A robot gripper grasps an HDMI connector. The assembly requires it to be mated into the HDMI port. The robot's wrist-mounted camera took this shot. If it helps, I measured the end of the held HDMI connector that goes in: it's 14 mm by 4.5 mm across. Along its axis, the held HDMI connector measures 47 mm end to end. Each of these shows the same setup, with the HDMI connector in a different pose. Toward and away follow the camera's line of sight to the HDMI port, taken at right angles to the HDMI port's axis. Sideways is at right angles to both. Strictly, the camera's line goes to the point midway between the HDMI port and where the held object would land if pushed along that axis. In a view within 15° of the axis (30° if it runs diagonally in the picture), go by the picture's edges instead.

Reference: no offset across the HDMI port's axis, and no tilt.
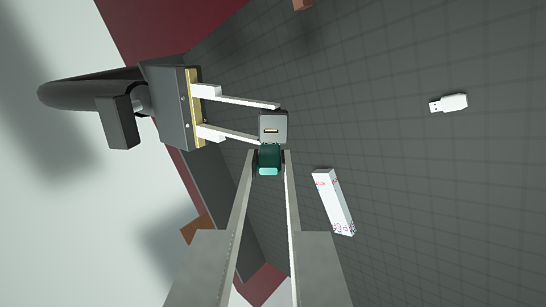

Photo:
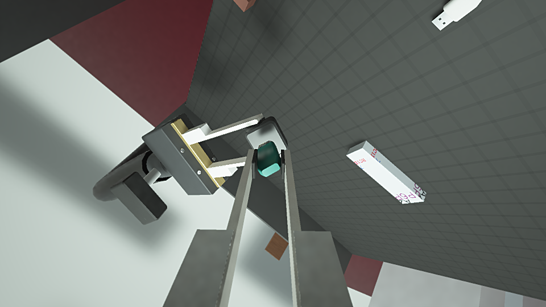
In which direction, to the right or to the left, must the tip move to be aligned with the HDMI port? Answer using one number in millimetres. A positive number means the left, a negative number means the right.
0.0

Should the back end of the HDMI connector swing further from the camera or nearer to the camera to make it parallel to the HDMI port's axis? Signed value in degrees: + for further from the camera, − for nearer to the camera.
3.8

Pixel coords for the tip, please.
[265, 145]

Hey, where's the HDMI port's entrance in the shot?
[265, 145]

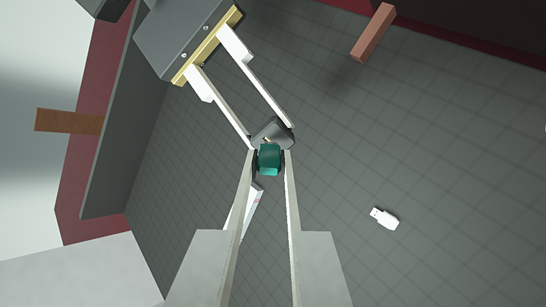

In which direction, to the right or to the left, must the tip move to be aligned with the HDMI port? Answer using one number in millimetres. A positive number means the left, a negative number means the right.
0.3

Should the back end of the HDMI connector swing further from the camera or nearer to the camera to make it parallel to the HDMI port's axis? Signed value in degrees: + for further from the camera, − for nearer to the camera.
2.6

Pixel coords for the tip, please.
[270, 144]

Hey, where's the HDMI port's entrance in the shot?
[269, 142]

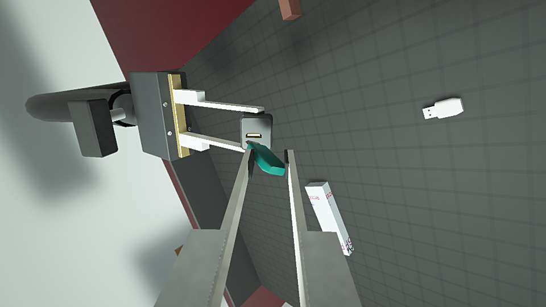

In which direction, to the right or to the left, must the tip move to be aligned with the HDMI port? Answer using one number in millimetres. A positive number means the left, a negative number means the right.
1.5

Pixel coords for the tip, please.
[252, 143]

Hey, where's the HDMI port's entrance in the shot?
[253, 135]

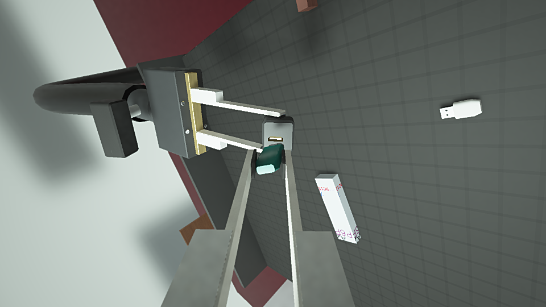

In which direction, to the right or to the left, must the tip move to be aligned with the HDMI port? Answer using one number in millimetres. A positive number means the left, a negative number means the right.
0.1

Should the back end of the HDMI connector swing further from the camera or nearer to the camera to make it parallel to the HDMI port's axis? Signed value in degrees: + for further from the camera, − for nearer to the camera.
3.8

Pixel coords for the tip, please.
[275, 146]

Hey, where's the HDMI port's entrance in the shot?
[275, 139]

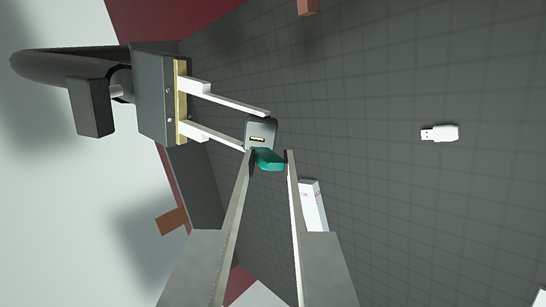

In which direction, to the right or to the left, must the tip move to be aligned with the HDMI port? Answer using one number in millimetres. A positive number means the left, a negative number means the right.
1.4

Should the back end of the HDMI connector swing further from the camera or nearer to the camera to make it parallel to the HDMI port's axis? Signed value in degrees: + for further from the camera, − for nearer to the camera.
12.3

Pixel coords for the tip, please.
[256, 148]

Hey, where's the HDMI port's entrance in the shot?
[257, 139]

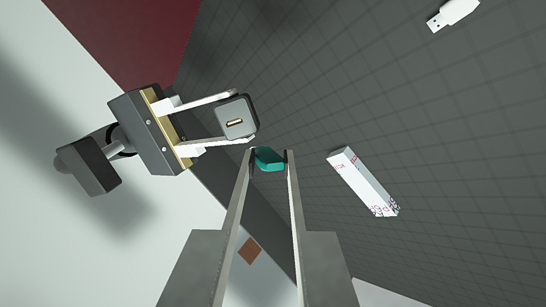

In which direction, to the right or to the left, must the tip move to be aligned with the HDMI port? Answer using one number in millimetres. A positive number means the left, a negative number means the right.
25.5

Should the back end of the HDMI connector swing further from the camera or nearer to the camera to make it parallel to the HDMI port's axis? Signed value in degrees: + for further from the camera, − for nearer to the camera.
13.9

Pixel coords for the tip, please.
[257, 148]

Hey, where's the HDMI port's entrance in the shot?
[233, 122]

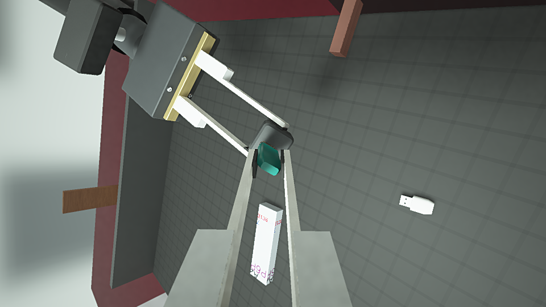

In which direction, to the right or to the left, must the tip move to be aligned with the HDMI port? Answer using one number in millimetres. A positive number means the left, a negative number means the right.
-0.1

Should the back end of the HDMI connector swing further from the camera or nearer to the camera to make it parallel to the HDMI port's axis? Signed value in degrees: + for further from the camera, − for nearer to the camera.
0.0

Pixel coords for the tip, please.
[267, 146]

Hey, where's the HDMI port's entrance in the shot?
[267, 146]
